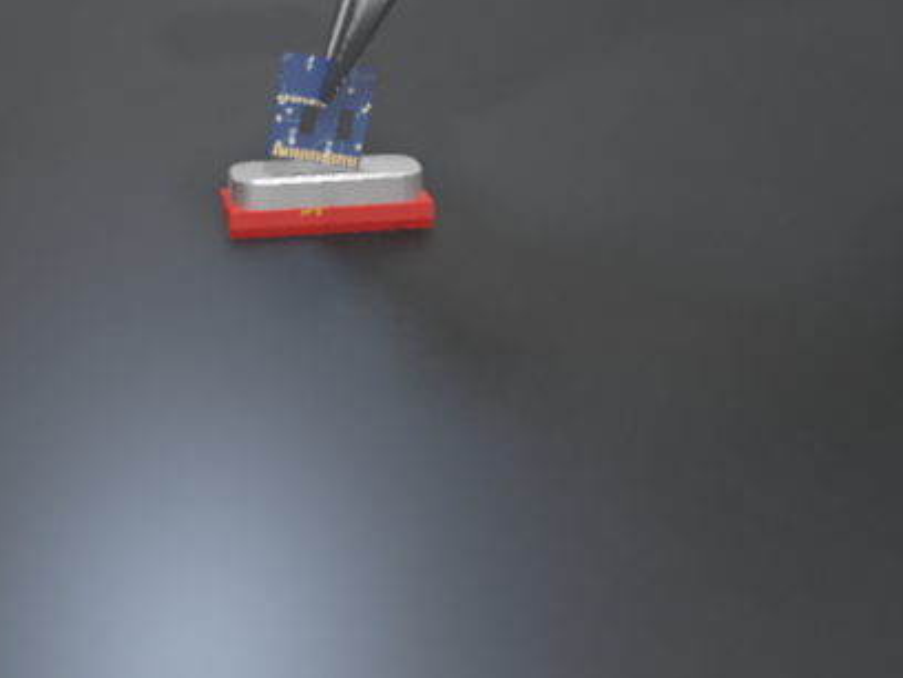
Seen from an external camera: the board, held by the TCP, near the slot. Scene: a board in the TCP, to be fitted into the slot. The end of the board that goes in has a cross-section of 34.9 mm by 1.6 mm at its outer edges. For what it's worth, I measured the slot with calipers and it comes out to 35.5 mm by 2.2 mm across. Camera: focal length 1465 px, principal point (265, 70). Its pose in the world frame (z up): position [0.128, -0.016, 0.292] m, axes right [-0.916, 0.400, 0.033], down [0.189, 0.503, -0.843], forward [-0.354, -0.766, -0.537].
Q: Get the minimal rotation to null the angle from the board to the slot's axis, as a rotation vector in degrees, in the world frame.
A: [-4, 12, 4]
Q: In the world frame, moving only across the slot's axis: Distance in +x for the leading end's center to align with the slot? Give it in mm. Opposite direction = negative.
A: -2.1
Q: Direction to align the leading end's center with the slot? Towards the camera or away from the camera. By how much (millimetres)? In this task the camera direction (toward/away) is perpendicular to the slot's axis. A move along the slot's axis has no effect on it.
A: Can't tell exactly from this view: somewhere between 0.0 mm and 12.0 mm away. A closer look or another angle would help.
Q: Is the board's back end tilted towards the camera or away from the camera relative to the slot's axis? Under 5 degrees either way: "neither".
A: Away
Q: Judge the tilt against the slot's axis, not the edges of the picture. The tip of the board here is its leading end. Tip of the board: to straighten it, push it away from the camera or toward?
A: Away
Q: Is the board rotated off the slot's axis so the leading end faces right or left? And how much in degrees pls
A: 10 degrees left
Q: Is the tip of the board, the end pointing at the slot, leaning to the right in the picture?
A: No
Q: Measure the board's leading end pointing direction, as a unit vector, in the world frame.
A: [0.31, 0.37, -0.88]
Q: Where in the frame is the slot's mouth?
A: (317, 172)
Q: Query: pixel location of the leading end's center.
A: (312, 161)
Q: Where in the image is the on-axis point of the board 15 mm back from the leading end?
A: (319, 121)
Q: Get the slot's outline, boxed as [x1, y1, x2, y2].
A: [269, 169, 364, 176]
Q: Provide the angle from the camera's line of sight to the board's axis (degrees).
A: 82
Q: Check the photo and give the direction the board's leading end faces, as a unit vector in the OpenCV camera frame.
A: [-0.17, 0.98, 0.08]
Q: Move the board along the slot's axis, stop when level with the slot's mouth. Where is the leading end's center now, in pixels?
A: (312, 174)
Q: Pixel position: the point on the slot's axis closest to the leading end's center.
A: (317, 160)
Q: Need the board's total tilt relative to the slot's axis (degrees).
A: 13
